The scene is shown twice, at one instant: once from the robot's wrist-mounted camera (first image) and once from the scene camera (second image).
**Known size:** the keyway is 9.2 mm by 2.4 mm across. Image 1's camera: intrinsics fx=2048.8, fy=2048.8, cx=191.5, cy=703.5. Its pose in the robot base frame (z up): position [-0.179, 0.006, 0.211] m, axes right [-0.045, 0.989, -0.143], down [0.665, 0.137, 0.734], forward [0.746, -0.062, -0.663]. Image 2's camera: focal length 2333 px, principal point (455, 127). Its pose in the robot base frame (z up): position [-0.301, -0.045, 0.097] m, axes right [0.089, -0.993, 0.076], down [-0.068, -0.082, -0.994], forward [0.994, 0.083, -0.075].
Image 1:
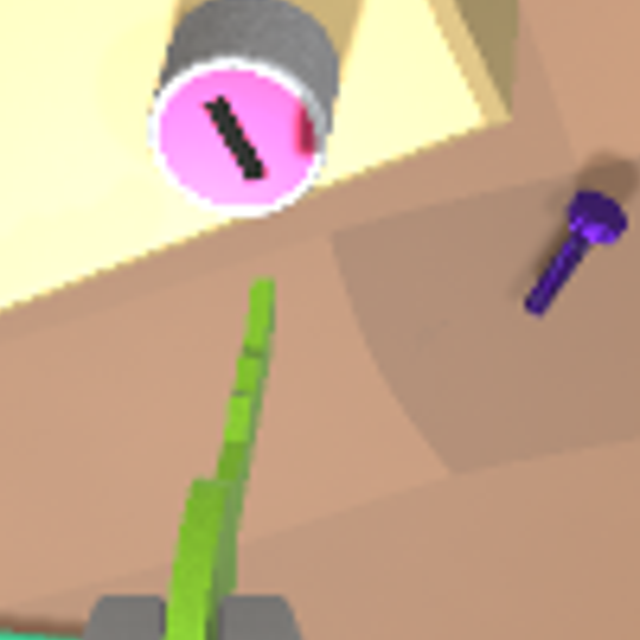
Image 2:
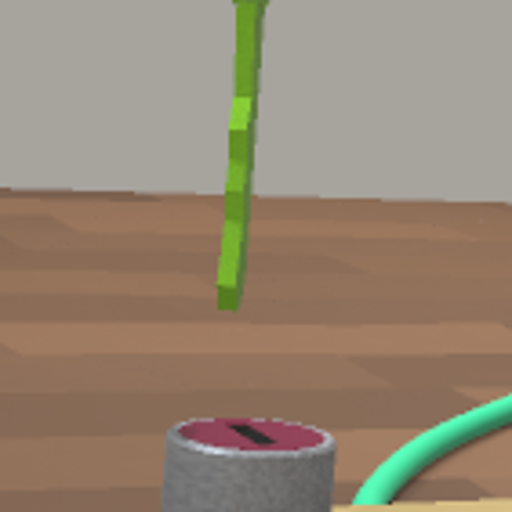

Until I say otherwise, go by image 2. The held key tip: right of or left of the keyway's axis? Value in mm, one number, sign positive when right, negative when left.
-3.2

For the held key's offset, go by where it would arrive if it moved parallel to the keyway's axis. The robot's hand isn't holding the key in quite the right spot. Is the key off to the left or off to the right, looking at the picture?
It's off to the left.

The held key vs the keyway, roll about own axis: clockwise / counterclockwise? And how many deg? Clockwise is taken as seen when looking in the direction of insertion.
clockwise, 29°

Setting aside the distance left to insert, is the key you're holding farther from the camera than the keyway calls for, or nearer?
Farther

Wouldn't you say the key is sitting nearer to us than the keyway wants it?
No
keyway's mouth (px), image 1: (236, 140)
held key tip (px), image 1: (266, 296)
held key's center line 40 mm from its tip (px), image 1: (205, 603)
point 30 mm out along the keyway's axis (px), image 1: (189, 341)
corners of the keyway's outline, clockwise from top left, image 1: (201, 104), (224, 94), (270, 175), (248, 184)
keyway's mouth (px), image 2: (252, 434)
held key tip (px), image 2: (229, 308)
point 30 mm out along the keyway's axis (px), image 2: (273, 138)
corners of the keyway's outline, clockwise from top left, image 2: (224, 425), (246, 424), (280, 444), (257, 445)
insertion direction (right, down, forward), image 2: [-0.08, 0.99, 0.07]
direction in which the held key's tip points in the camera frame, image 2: [-0.08, 0.99, 0.07]
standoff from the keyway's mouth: 11.1 mm
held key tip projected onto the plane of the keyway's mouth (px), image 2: (222, 413)
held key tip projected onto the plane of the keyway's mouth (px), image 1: (280, 226)

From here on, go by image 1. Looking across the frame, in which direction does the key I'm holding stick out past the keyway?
To the right.
